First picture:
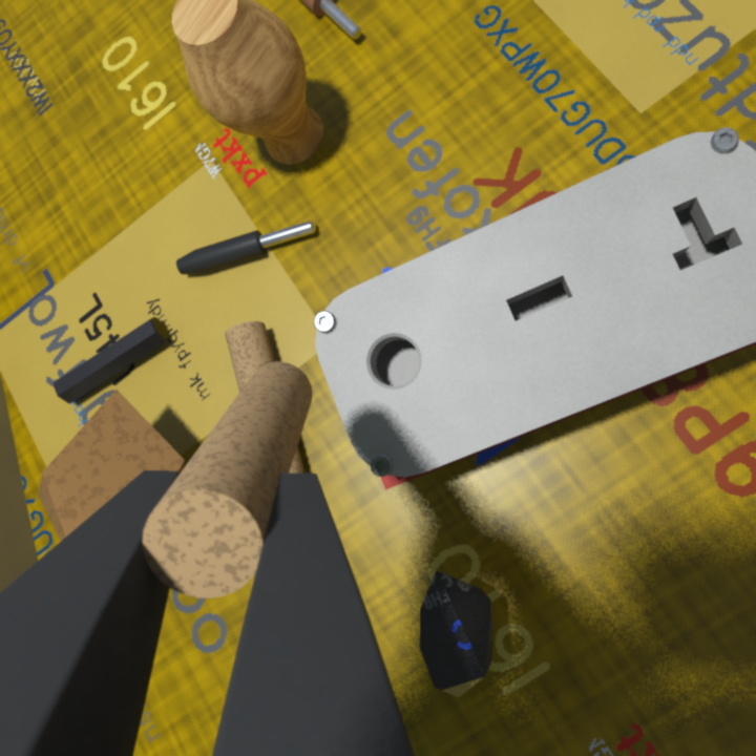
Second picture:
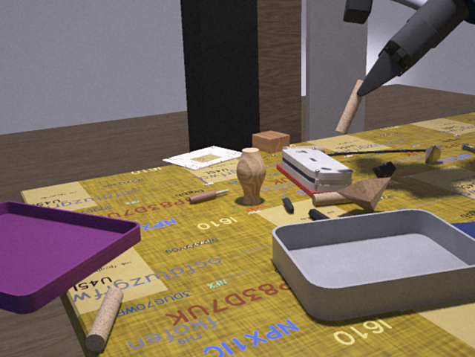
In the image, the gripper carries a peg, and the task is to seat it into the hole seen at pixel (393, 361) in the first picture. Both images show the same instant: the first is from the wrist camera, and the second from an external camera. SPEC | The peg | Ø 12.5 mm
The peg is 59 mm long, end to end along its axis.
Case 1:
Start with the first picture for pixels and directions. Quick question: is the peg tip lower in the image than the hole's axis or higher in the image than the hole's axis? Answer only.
Lower
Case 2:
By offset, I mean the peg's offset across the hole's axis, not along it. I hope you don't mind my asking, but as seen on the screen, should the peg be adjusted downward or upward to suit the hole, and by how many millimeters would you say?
Upward, 9.6 mm
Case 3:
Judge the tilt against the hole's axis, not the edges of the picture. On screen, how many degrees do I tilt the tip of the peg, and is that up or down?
17.6°, down
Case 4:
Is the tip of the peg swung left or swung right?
It's swung left.
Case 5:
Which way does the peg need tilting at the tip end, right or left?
Right
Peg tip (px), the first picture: (279, 393)
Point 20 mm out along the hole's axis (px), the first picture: (377, 353)
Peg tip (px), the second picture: (340, 132)
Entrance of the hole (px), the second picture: (326, 168)
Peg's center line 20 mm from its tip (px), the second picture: (348, 115)
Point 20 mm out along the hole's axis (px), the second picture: (328, 151)
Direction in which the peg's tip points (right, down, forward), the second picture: [-0.39, 0.92, 0.08]
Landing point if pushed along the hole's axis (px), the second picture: (335, 172)
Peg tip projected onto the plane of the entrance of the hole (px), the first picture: (341, 399)
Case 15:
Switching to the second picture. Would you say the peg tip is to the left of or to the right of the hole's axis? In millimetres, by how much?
10.6 mm right
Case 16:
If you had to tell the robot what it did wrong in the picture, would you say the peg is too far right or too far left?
I'd say it's too far right.
